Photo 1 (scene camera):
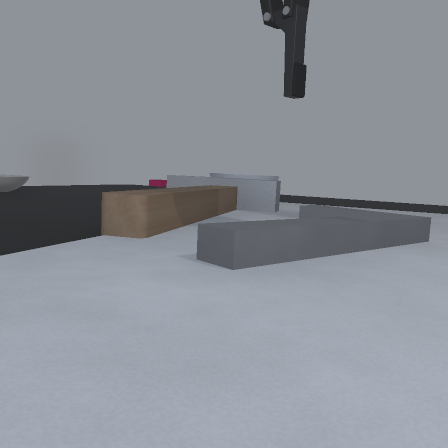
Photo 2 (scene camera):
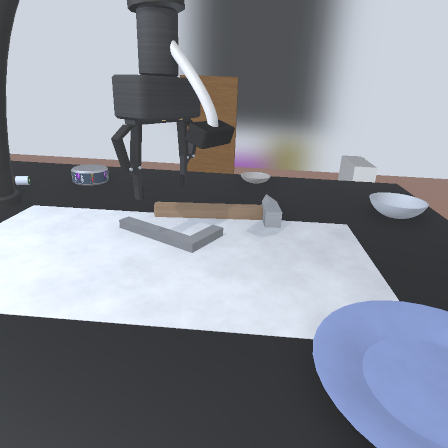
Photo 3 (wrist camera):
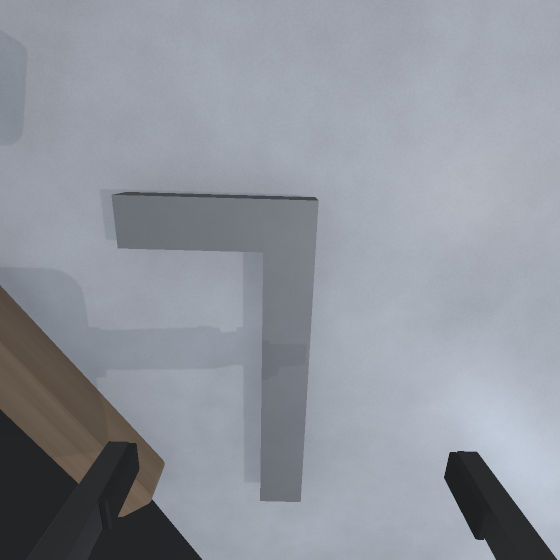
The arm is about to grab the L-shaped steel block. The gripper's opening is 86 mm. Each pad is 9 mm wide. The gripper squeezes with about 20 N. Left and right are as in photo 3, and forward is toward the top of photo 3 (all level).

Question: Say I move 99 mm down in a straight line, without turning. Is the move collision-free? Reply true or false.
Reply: false
